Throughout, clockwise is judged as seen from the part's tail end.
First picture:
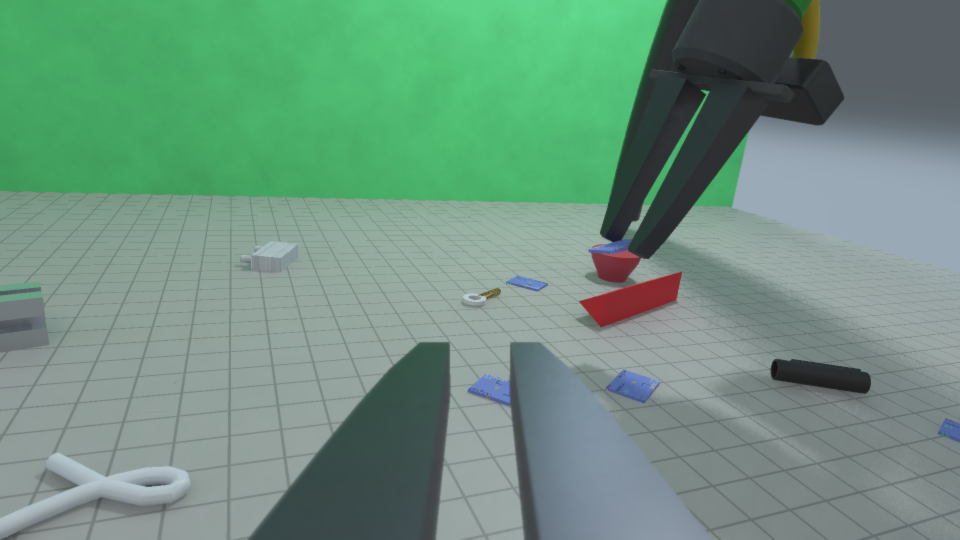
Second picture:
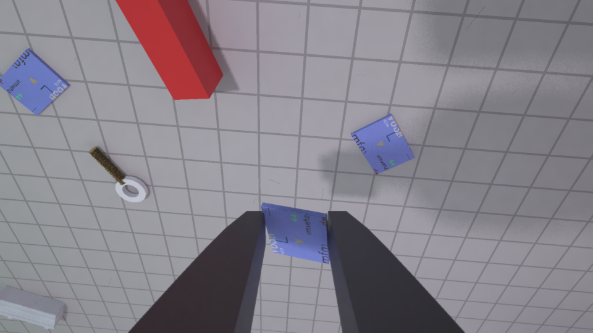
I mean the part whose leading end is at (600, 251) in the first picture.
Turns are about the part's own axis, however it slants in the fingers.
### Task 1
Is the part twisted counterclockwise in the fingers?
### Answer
no
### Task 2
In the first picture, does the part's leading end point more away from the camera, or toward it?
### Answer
toward
